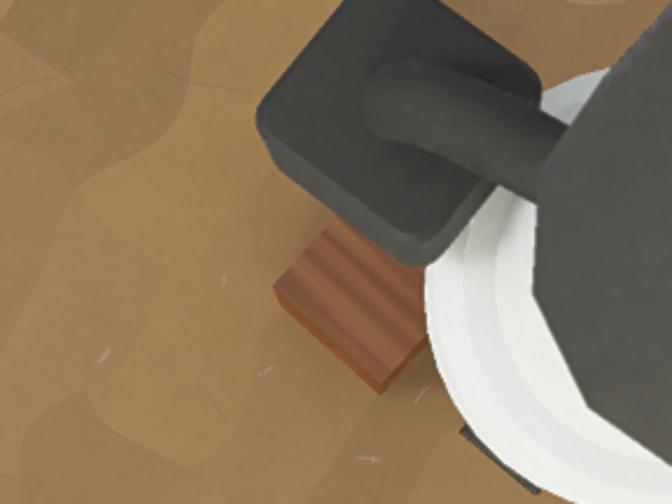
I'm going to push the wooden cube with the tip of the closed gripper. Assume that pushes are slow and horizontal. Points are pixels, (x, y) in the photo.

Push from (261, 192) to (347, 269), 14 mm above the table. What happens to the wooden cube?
It slides along with almost no turn.
